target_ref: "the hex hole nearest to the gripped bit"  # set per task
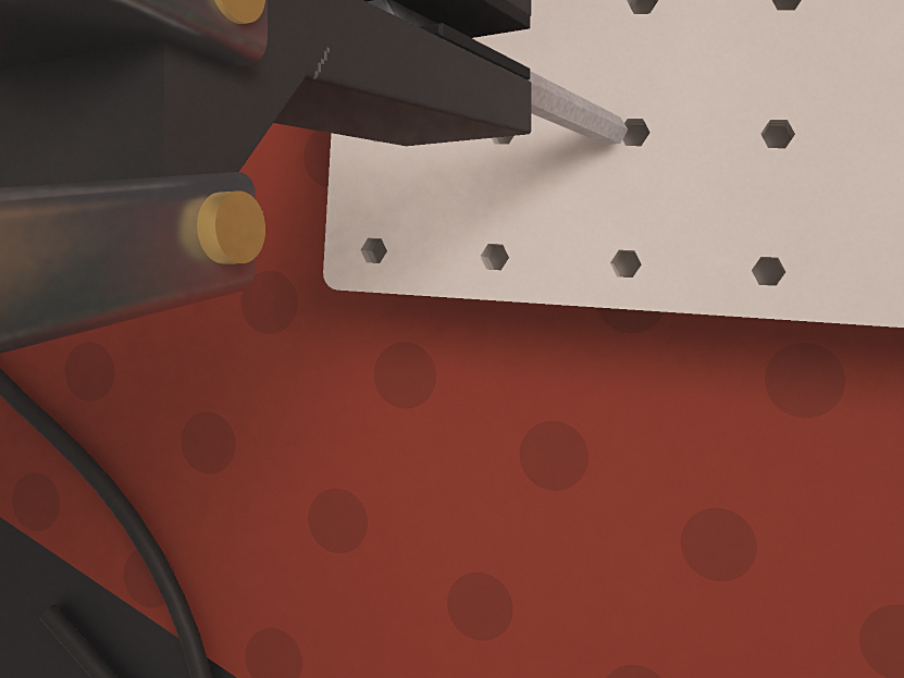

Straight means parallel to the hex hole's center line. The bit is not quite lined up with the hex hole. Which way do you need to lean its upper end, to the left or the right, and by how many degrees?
To the right, 13°
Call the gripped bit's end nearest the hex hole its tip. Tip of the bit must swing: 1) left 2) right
1
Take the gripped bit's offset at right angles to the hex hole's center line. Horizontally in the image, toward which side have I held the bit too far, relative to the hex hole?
The left.
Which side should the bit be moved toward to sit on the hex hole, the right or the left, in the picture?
right
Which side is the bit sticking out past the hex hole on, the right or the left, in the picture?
left
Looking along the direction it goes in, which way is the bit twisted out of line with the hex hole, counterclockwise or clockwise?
It's twisted 4° counterclockwise out of line.
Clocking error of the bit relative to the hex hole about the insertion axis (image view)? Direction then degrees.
CCW 4 deg
